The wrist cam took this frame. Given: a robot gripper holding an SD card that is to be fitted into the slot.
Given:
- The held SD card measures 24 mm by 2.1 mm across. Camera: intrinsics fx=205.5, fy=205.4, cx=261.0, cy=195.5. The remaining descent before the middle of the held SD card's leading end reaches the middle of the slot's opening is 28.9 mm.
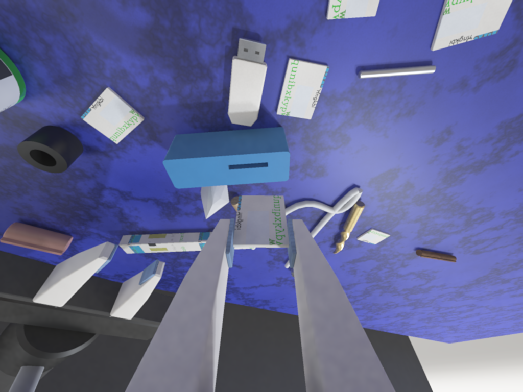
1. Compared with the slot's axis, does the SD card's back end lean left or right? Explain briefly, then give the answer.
Leading end at (261, 196)
30 mm back along its center line: (261, 242)
If it were straight, that would be at (264, 245)
The difference has a component of 3.1 px left
At about 2.27 px/mm, that's 3.1 / 2.27 = 1.4 mm
Its back end leans asin(1.4 / 30) = 3° that way, so its leading end points right
Answer: left
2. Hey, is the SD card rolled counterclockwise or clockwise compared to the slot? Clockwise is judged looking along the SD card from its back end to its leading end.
clockwise
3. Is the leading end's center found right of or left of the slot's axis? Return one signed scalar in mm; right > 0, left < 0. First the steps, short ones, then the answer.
Leading end at (261, 196), slot at (248, 166)
Gap along the axis ≈ 28.9 mm
Pushed straight in, it lands at (259, 164)
Its miss has a component of 11.2 px right
Scale that way ≈ 1.55 px/mm
Offset = 11.2 / 1.55 = 7.2 mm
Answer: 7.2
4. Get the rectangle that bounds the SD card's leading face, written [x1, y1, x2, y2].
[239, 195, 283, 198]
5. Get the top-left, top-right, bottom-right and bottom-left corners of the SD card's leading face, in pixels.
(239, 195), (283, 195), (283, 198), (239, 198)
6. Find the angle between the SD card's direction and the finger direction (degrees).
0°
